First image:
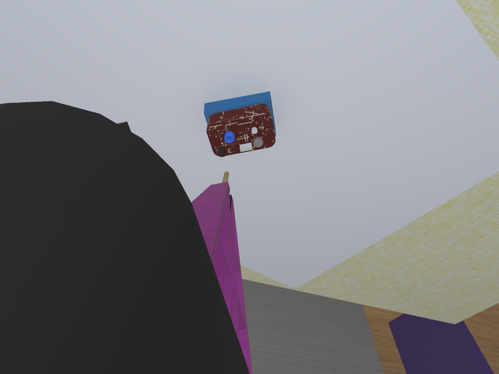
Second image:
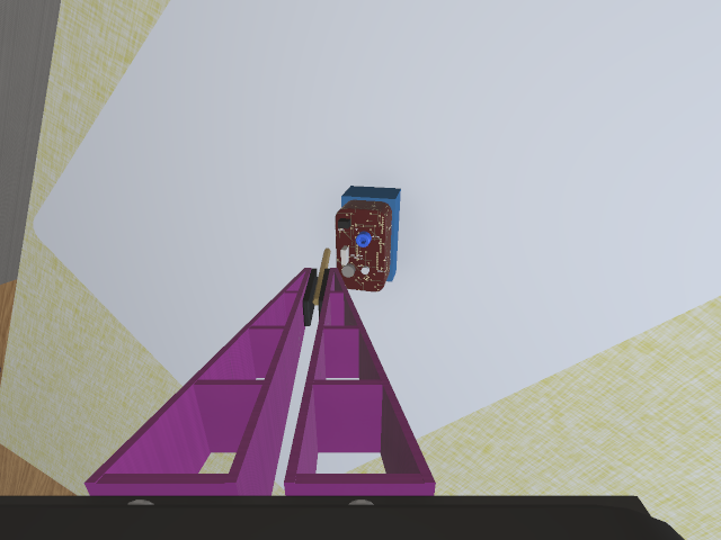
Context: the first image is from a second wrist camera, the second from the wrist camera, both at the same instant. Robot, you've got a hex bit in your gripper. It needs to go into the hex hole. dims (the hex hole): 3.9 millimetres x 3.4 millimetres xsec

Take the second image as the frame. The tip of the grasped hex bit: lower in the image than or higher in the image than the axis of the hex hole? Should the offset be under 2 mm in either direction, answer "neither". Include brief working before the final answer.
Tip at (327, 250), hex hole at (362, 240)
Gap along the axis ≈ 29.3 mm
Pushed straight in, it lands at (343, 232)
Its miss has a component of 7.0 px up in the image
Scale that way ≈ 1.62 px/mm
Offset = 7.0 / 1.62 = 4.3 mm
So: higher
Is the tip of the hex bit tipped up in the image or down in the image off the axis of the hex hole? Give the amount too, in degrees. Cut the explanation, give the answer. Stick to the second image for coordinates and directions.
0°
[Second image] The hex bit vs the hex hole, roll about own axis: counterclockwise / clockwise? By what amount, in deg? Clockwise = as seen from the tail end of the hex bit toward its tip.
Unclear from this view: probably between 26° clockwise and 20° counterclockwise. I'd look again from closer, or from another side.
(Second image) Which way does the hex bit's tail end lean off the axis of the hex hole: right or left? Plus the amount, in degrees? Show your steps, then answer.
Tip at (327, 250)
50 mm back along its center line: (317, 300)
If it were straight, that would be at (287, 297)
The difference has a component of 28.4 px right
At about 2.41 px/mm, that's 28.4 / 2.41 = 11.8 mm
Its tail end leans asin(11.8 / 50) = 14° that way, so its tip points left
So: right, 14°
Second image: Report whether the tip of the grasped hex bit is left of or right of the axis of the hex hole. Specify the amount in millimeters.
left, 11.4 mm
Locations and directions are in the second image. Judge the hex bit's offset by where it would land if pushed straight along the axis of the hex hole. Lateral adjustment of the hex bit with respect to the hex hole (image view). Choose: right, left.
Right
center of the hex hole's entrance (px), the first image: (229, 139)
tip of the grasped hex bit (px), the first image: (226, 173)
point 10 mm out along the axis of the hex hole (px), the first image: (229, 145)
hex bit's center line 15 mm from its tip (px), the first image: (224, 181)
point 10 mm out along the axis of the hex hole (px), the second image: (358, 247)
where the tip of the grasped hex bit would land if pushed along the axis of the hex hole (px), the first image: (227, 152)
